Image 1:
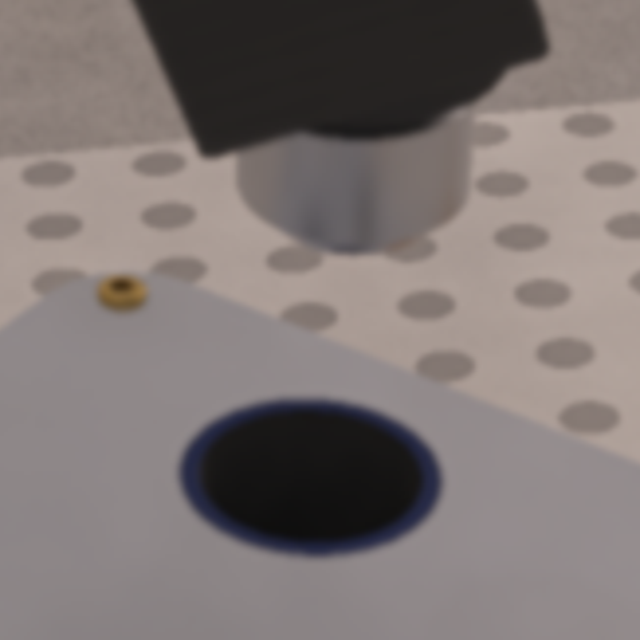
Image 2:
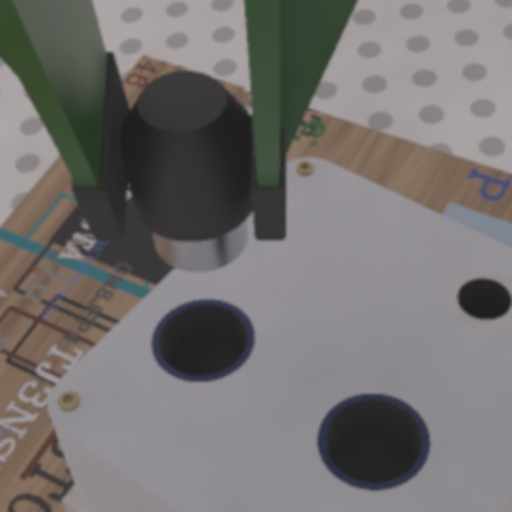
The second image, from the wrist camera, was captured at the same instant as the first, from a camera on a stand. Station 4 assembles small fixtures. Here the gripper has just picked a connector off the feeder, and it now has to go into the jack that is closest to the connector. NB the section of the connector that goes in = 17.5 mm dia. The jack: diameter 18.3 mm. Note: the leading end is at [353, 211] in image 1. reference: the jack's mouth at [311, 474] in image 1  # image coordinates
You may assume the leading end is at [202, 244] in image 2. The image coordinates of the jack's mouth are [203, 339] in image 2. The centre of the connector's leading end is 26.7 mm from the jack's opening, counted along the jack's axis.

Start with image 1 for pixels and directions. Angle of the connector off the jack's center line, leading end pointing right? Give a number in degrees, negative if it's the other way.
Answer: +2
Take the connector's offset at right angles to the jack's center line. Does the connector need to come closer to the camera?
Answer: No.
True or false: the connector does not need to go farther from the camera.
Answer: False
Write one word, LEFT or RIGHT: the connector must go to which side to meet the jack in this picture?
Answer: LEFT
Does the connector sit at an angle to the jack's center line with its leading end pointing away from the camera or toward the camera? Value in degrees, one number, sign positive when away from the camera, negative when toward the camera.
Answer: +1
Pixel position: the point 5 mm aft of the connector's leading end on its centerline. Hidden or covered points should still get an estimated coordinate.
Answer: [354, 154]
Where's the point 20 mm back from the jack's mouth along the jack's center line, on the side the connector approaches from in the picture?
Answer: [321, 267]
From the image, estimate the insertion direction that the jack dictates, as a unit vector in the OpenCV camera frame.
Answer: [-0.11, 0.78, 0.61]
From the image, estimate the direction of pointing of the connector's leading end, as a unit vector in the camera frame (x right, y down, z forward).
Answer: [-0.08, 0.78, 0.62]
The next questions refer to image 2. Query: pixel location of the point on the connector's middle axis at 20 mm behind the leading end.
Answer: [192, 170]
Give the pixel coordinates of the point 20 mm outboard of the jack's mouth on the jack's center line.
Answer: [192, 276]
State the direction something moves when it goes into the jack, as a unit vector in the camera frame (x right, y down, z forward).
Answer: [0.04, 0.66, 0.75]
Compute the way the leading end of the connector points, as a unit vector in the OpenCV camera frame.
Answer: [0.03, 0.64, 0.77]
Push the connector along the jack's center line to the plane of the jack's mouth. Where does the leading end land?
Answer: [215, 331]
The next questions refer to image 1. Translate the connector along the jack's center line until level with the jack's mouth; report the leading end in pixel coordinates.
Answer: [337, 493]
